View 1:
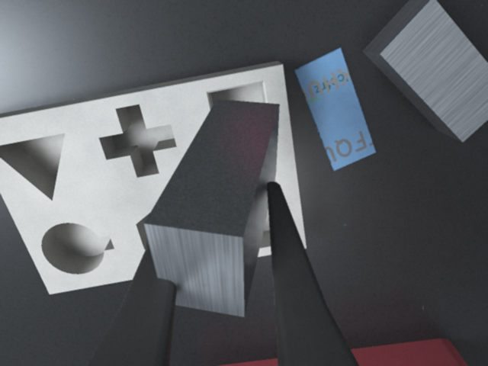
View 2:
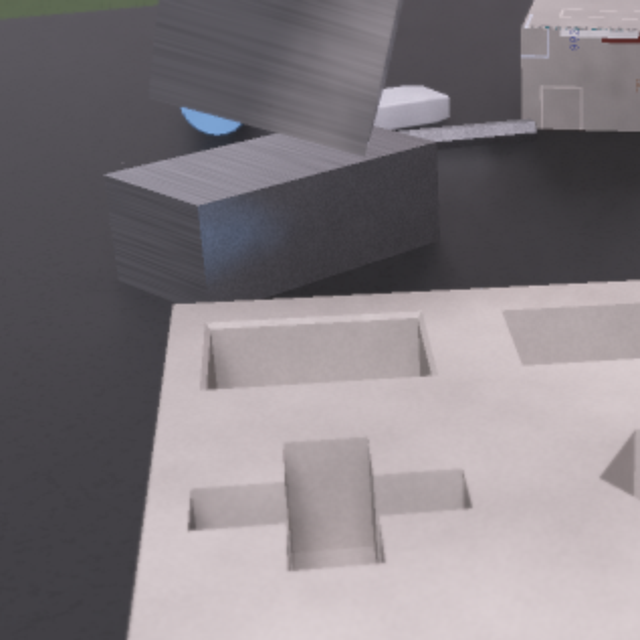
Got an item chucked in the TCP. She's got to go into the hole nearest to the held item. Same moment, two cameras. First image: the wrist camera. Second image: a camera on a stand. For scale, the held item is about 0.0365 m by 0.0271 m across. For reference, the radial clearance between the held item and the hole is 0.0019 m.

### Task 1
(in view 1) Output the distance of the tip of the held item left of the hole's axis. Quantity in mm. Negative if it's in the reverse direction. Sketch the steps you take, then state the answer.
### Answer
Tip at (248, 138), hole at (241, 122)
Gap along the axis ≈ 48.5 mm
Pushed straight in, it lands at (242, 115)
Its miss has a component of 0.8 px right
Scale that way ≈ 1.73 px/mm
Offset = 0.8 / 1.73 = 0.5 mm
Final answer: -0.5

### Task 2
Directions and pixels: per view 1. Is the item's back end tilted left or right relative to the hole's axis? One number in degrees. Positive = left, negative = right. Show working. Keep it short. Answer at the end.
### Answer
Tip at (248, 138)
50 mm back along its center line: (220, 212)
If it were straight, that would be at (257, 180)
The difference has a component of 36.6 px left
At about 2.96 px/mm, that's 36.6 / 2.96 = 12.4 mm
Its back end leans asin(12.4 / 50) = 14° that way, so its tip points right
Final answer: 14

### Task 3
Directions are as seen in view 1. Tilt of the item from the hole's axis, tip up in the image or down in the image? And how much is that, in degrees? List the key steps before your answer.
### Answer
Tip at (248, 138)
50 mm back along its center line: (220, 212)
If it were straight, that would be at (257, 180)
The difference has a component of 35.3 px down in the image
At about 2.68 px/mm, that's 35.3 / 2.68 = 13.2 mm
Its back end leans asin(13.2 / 50) = 15° that way, so its tip points up in the image
Final answer: Up, 15°

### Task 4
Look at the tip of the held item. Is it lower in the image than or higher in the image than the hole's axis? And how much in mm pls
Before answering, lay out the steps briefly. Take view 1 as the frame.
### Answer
Tip at (248, 138), hole at (241, 122)
Gap along the axis ≈ 48.5 mm
Pushed straight in, it lands at (242, 115)
Its miss has a component of 7.7 px up in the image
Scale that way ≈ 1.71 px/mm
Offset = 7.7 / 1.71 = 4.5 mm
Final answer: Higher, 4.5 mm

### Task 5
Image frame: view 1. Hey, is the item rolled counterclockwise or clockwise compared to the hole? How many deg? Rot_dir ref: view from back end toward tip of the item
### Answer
Clockwise, 10°

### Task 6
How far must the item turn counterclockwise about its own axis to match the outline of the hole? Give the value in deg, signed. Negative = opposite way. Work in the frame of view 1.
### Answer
10

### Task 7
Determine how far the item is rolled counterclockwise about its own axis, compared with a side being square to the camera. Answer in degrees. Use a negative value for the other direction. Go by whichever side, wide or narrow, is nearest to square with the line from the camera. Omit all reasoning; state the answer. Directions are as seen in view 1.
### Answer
17
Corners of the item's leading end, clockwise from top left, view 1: (216, 99), (279, 103), (276, 174), (221, 168)
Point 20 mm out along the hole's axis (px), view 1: (243, 131)
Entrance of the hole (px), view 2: (317, 348)
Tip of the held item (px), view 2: (272, 89)
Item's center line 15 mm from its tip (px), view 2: (285, 11)
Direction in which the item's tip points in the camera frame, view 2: [-0.30, 0.71, 0.64]
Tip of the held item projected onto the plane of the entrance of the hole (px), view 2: (294, 347)

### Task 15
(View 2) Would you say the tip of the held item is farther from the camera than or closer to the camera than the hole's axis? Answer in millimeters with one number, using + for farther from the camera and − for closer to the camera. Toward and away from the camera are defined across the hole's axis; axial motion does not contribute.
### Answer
1.3

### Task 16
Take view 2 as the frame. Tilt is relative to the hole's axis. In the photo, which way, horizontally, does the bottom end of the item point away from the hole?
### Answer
Left

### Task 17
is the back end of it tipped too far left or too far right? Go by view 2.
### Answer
right
